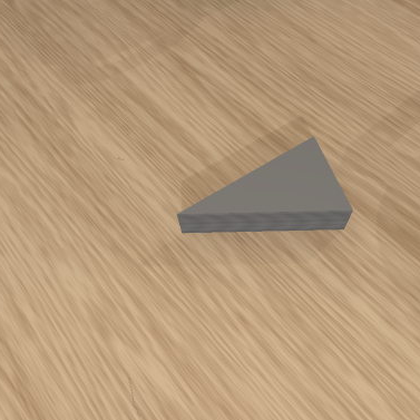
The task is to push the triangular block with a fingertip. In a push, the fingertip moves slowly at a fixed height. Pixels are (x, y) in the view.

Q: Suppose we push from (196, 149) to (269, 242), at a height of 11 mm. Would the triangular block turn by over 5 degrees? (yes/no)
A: yes
